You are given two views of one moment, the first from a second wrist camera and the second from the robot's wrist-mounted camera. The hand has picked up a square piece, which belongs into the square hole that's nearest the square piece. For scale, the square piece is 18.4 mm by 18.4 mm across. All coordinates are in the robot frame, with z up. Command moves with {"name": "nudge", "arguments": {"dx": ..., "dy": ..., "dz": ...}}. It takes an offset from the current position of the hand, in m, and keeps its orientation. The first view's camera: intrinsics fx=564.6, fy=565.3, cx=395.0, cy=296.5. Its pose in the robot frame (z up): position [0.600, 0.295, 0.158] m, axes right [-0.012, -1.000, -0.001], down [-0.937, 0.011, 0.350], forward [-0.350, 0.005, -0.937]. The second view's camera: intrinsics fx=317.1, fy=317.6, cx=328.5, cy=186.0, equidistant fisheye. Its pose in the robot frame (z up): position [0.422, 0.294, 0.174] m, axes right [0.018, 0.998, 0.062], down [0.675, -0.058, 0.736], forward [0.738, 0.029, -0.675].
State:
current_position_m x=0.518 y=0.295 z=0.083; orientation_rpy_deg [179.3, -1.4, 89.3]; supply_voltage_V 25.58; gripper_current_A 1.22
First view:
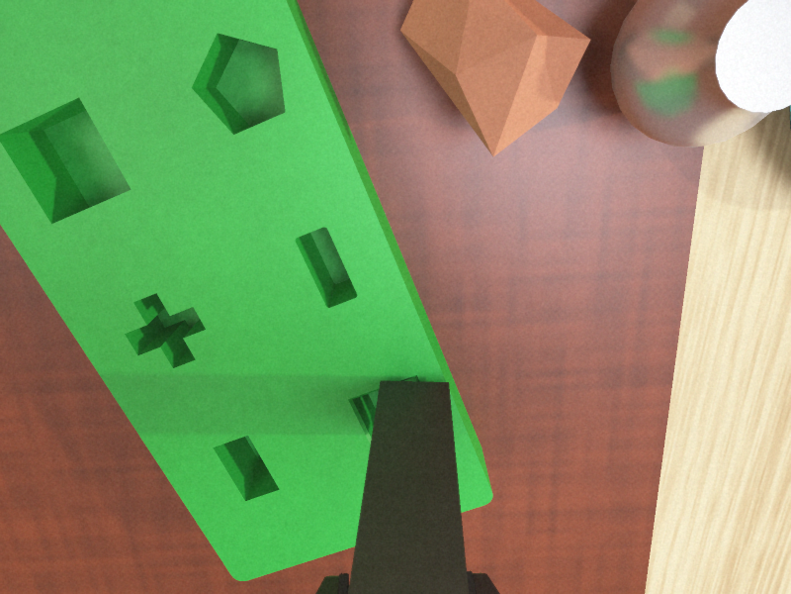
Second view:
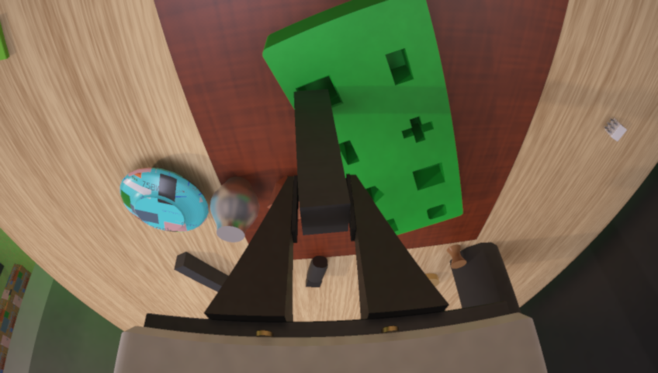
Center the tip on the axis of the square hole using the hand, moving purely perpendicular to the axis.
{"name": "nudge", "arguments": {"dx": -0.003, "dy": 0.005, "dz": 0.000}}
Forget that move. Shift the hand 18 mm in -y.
{"name": "nudge", "arguments": {"dx": 0.000, "dy": -0.018, "dz": 0.000}}
